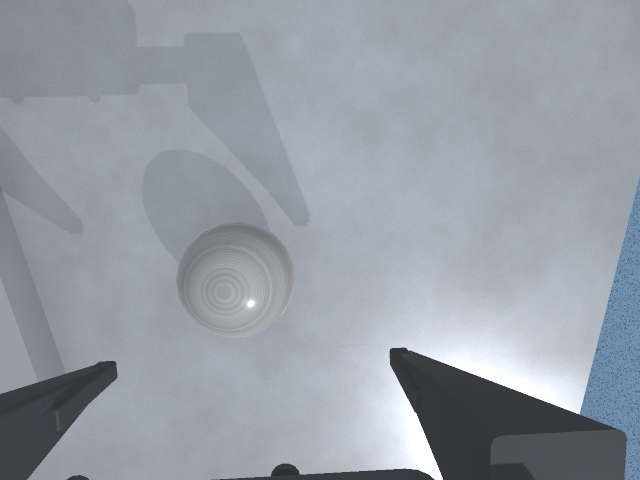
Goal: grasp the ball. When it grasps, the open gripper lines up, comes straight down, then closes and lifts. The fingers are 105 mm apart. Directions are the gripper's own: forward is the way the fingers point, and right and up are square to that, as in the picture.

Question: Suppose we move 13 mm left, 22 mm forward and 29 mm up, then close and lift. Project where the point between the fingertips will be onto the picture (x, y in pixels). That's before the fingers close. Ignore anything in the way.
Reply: (230, 278)

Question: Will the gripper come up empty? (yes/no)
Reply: no

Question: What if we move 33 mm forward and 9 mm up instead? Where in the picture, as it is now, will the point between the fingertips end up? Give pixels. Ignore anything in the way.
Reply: (264, 313)

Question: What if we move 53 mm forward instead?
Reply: (270, 318)
